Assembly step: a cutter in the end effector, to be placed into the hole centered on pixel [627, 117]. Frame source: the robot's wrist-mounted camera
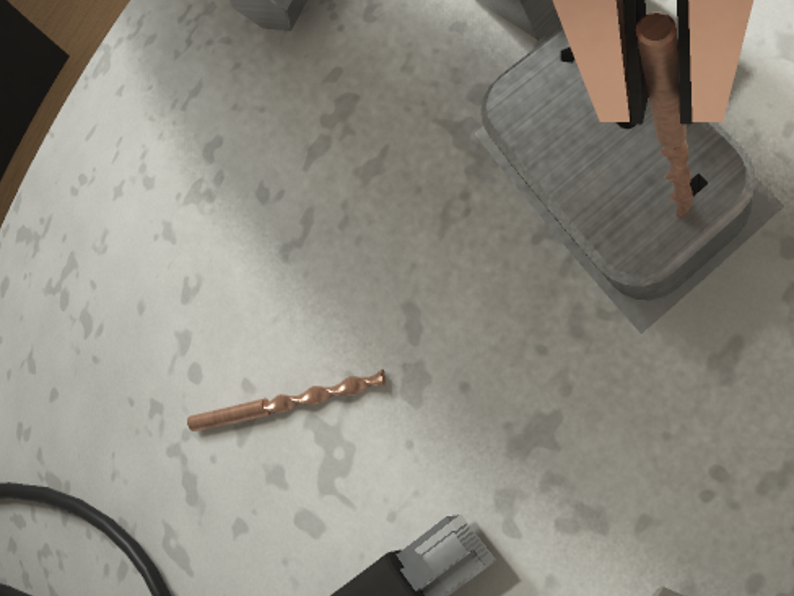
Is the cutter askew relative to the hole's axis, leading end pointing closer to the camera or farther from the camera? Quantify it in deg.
0°
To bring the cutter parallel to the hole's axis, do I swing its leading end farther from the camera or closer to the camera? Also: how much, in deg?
0°
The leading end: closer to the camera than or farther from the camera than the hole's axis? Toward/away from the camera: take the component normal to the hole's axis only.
Closer
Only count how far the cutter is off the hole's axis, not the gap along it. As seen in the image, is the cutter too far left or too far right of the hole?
Too far right
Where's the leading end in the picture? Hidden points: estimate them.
[682, 208]
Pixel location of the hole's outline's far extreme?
[625, 106]
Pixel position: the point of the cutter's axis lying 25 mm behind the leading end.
[675, 158]
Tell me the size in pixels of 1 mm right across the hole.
5.1
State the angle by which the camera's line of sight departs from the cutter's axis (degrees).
17
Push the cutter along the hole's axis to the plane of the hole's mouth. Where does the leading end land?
[682, 208]
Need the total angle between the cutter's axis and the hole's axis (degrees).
0
